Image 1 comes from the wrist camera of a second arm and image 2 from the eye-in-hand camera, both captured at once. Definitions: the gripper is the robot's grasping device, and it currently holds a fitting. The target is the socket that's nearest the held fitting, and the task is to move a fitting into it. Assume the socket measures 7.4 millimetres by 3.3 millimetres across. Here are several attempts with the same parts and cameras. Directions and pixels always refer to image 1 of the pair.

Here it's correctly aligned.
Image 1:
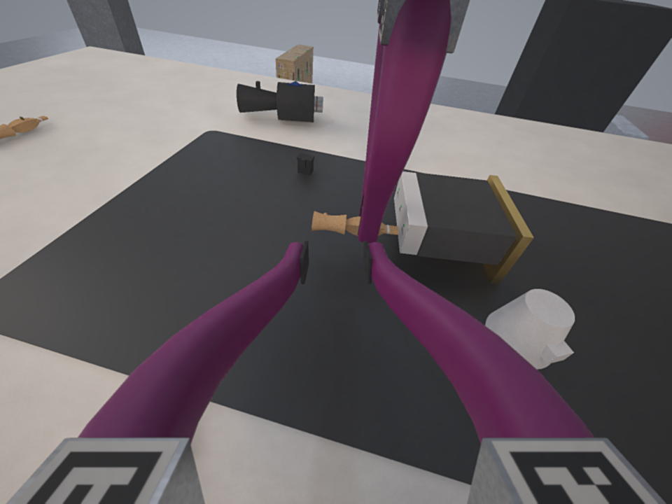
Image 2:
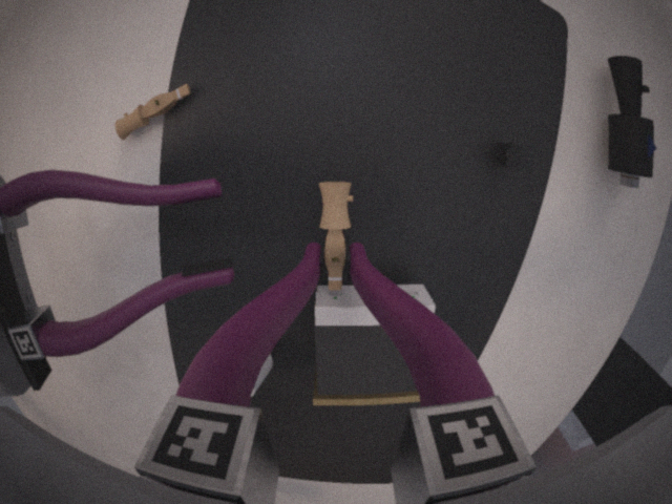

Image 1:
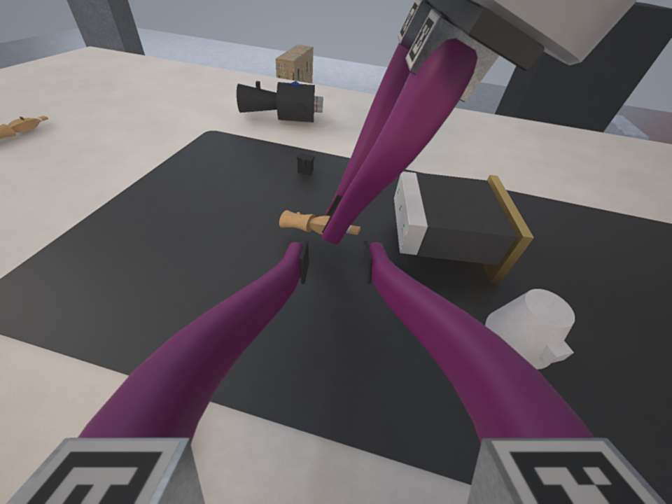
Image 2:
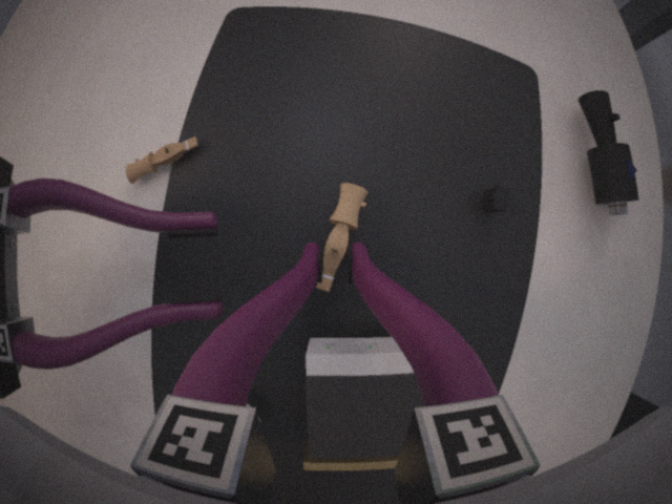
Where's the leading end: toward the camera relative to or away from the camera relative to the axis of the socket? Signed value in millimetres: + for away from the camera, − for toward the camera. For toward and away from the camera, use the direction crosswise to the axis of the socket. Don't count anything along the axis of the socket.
-0.9
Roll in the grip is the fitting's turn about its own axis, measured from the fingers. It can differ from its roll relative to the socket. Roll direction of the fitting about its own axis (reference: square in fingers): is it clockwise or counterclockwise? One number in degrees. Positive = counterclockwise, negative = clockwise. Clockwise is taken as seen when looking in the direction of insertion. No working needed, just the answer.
2
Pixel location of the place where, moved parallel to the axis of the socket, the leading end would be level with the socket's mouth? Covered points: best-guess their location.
(402, 235)

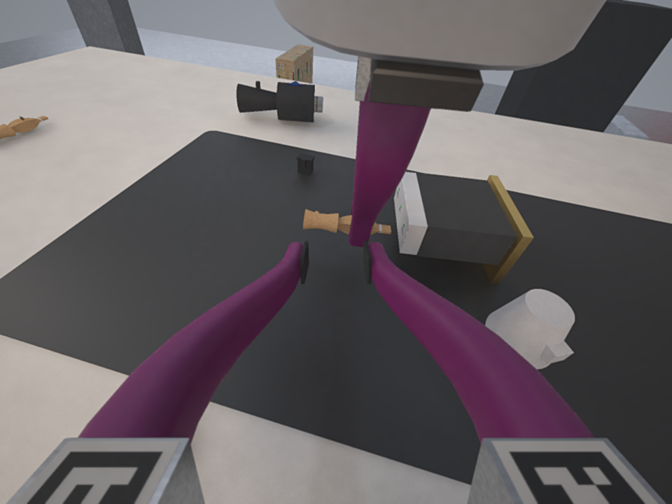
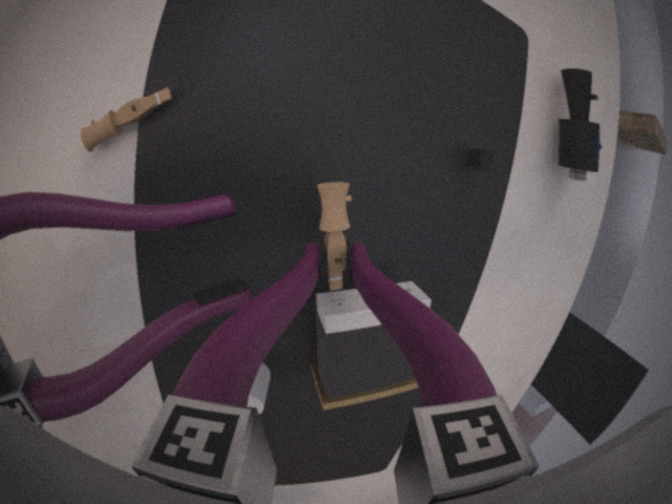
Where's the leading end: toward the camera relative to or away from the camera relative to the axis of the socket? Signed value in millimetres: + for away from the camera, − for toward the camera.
-1.5
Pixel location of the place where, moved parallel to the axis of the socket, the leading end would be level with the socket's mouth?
(402, 231)

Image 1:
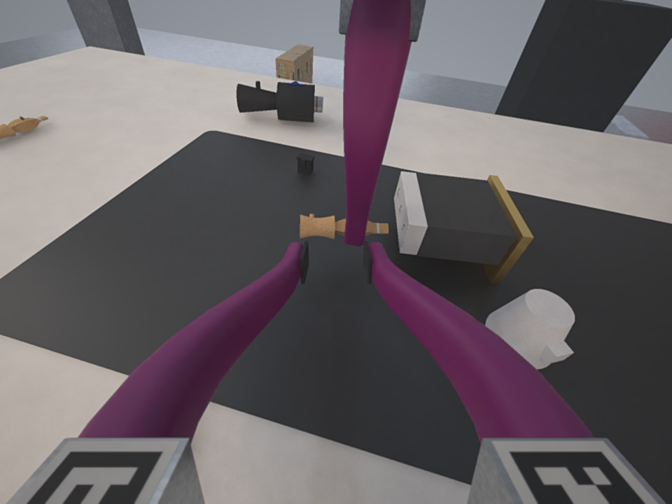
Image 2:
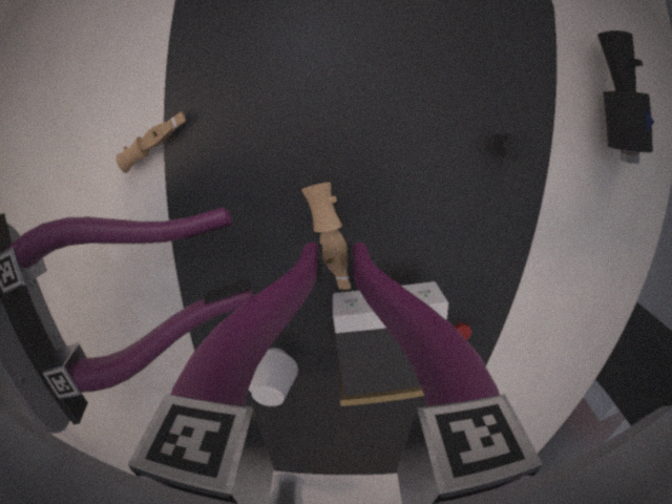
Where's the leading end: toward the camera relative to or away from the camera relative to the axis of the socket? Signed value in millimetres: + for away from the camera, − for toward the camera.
-3.7
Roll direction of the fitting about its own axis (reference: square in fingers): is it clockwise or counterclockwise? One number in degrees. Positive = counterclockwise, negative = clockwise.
-29
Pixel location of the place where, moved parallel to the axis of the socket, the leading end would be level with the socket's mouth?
(403, 230)
